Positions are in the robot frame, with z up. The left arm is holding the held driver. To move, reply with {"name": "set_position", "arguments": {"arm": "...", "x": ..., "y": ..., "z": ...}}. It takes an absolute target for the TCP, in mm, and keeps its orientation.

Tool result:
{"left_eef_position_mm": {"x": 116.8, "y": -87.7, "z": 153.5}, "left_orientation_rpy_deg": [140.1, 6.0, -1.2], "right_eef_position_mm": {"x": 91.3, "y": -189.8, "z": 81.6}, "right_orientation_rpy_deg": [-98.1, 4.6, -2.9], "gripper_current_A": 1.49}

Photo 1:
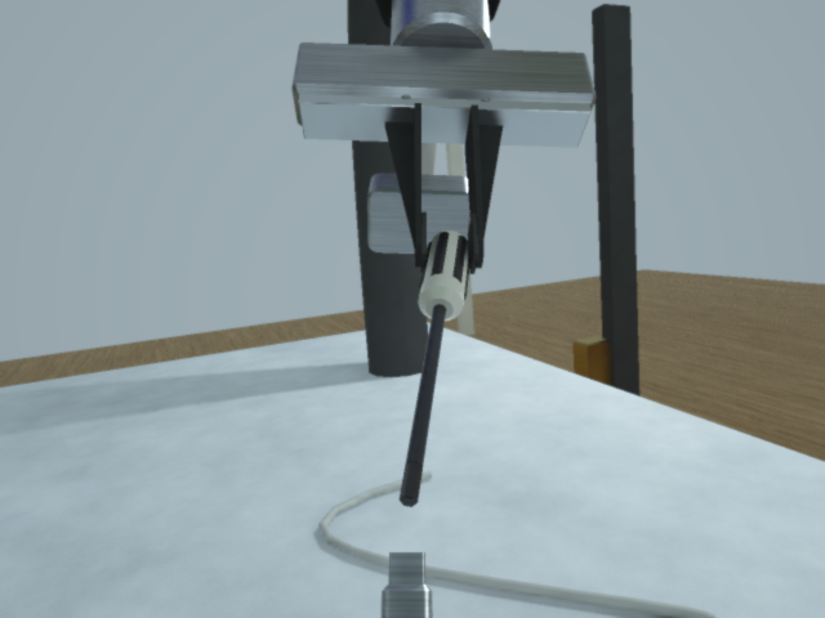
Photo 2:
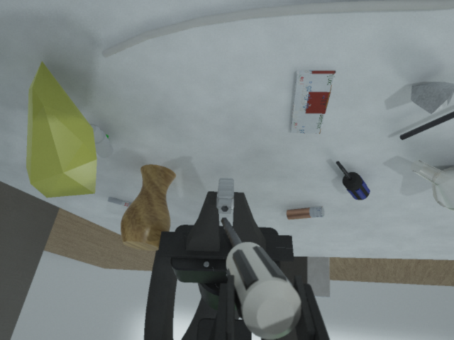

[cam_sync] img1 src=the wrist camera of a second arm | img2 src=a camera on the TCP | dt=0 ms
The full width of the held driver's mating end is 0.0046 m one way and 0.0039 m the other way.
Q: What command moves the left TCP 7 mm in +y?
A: {"name": "set_position", "arguments": {"arm": "left", "x": 116.8, "y": -80.7, "z": 153.5}}
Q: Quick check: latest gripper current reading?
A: 1.49 A
